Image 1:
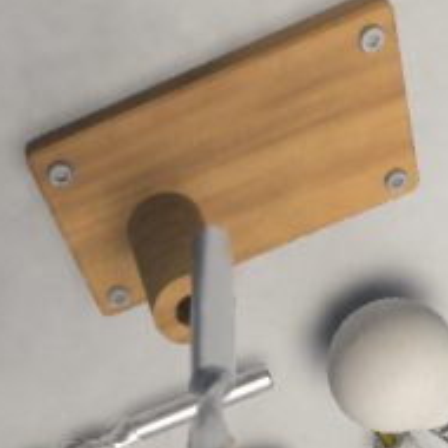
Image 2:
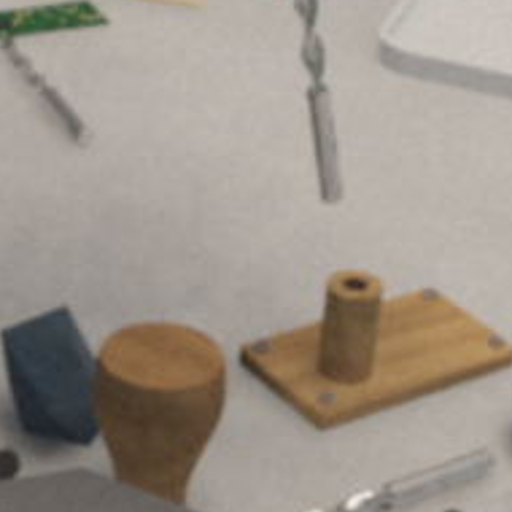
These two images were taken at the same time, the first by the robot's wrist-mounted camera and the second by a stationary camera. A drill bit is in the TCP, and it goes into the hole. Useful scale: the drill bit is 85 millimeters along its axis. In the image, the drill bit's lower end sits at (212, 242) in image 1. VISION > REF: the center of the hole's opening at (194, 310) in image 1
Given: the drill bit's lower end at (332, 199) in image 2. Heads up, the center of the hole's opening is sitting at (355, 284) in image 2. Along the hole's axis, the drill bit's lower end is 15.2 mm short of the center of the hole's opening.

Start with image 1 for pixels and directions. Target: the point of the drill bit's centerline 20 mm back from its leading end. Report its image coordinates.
(212, 313)
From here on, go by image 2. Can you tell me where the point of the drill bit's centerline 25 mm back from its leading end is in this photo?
(322, 127)
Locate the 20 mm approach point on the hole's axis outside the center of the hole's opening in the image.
(362, 225)
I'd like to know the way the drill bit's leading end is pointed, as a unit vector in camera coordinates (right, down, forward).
[0.13, 0.86, 0.48]
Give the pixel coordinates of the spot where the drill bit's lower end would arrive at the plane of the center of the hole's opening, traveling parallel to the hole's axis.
(326, 242)
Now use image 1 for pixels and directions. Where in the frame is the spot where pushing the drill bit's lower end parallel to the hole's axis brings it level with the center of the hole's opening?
(193, 195)
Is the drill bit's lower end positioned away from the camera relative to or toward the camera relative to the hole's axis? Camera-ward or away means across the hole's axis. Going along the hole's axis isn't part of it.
toward
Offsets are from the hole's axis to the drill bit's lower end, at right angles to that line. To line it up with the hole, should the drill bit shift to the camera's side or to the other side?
the other side
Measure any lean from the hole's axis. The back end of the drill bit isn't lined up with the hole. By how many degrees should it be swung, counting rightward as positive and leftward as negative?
+12°
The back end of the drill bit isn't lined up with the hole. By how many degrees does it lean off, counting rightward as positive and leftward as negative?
-12°
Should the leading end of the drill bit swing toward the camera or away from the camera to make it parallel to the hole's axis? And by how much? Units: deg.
5° toward
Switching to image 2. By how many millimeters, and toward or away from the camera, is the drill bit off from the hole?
22.9 mm away from the camera.
